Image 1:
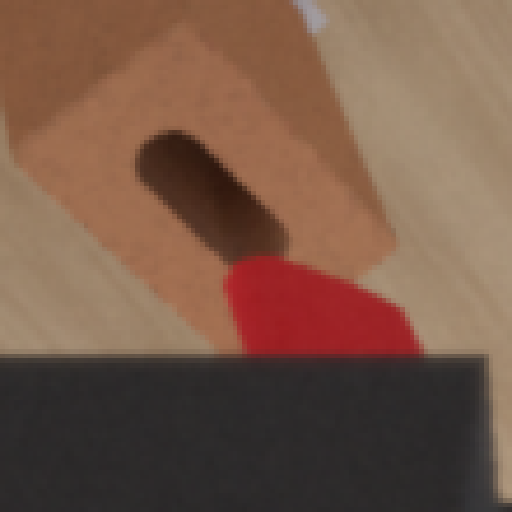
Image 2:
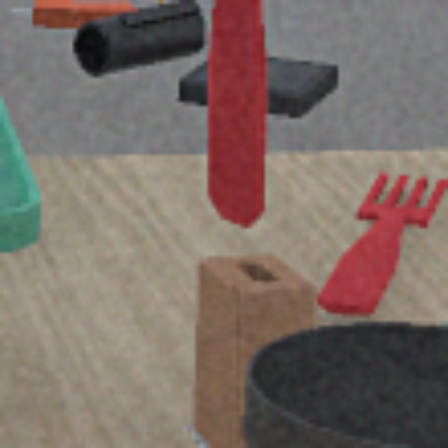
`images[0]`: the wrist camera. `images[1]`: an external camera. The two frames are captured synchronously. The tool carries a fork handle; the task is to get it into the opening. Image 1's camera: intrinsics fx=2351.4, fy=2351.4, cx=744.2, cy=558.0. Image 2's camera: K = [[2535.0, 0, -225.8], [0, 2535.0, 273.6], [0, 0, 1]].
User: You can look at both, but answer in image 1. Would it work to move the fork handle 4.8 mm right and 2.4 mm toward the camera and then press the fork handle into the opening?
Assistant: No. That move goes the wrong way. Swing the fork handle's tail end 10.5° away from the camera, pivoting on its leading end. Turn it 27.5° clockwise, as seen from its tail end. Move the fork handle 4.8 mm left and 2.4 mm toward the camera. Then slide it straight in.
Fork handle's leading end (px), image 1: (309, 285)
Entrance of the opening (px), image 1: (214, 204)
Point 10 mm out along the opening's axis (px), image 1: (237, 278)
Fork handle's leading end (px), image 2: (236, 220)
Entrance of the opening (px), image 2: (257, 272)
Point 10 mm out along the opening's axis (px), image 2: (258, 225)
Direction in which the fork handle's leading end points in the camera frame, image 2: [0.07, 0.90, 0.43]
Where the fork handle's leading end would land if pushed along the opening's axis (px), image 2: (234, 267)
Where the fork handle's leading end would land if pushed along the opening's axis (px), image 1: (282, 211)
